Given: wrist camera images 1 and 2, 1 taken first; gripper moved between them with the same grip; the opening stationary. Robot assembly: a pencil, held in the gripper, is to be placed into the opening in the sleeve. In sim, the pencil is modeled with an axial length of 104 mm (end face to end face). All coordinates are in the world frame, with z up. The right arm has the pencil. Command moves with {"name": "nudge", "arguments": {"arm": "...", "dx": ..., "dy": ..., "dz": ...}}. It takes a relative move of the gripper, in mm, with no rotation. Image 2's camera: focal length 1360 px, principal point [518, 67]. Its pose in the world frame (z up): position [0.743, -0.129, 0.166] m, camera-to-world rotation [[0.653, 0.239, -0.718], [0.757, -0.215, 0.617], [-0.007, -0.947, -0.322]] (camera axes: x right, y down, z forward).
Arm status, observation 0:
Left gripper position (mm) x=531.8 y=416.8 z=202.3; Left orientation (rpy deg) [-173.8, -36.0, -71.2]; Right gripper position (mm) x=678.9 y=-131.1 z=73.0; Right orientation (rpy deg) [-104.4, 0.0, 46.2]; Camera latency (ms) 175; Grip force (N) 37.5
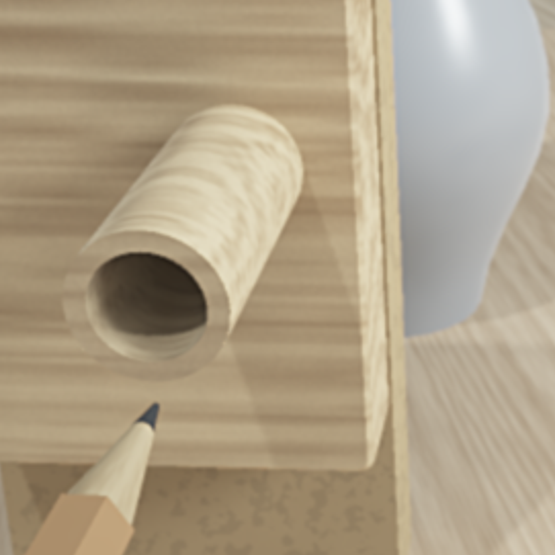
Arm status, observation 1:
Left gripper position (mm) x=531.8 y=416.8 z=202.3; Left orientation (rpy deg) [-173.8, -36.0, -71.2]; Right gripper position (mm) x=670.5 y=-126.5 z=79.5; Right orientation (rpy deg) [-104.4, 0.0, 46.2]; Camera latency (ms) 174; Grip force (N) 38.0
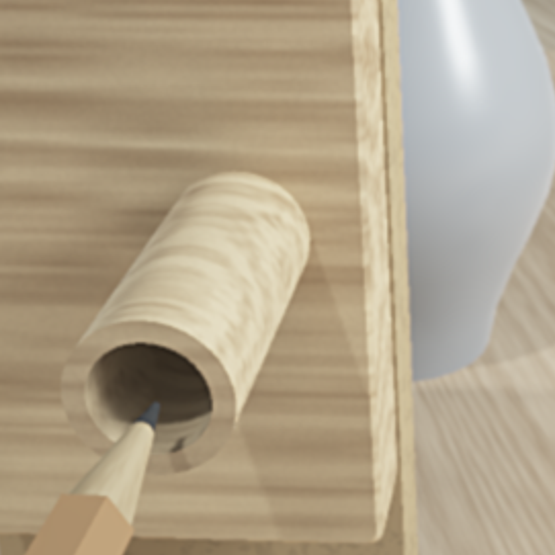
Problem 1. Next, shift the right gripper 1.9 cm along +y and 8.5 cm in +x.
{"name": "nudge", "arguments": {"arm": "right", "dx": 85.0, "dy": 19.0, "dz": 0.0}}
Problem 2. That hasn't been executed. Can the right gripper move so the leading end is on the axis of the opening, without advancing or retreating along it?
{"name": "nudge", "arguments": {"arm": "right", "dx": -0.6, "dy": -0.6, "dz": 0.7}}
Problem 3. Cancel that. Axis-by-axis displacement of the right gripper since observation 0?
x=-8.4 y=4.6 z=6.5
